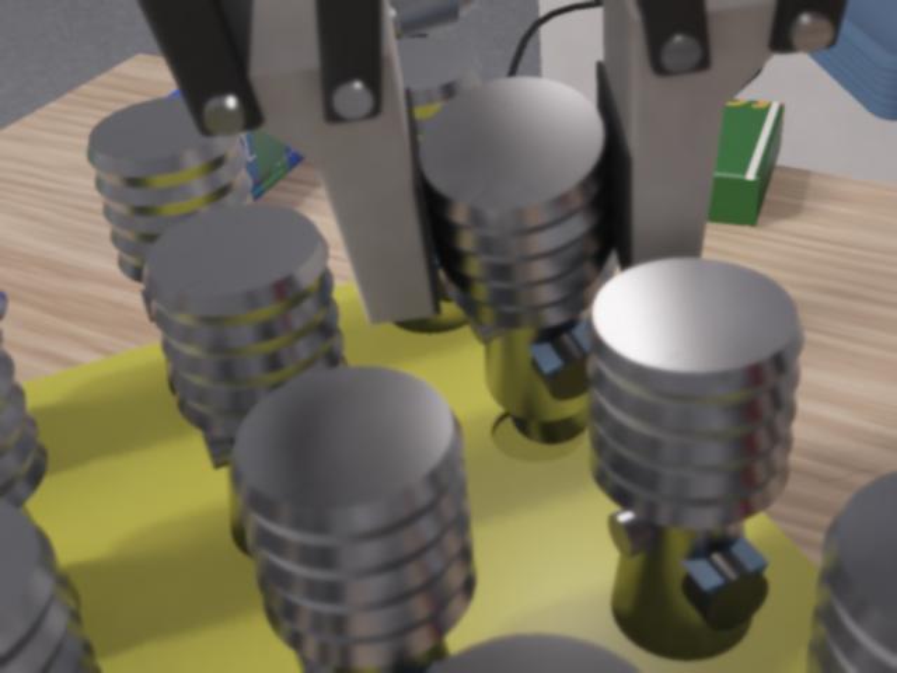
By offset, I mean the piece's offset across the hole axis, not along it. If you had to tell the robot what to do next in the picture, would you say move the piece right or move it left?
I'd say move it left.
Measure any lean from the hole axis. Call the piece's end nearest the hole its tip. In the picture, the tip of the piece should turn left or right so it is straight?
left
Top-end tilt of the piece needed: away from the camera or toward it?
The top end needs tilting 18° away from the camera.
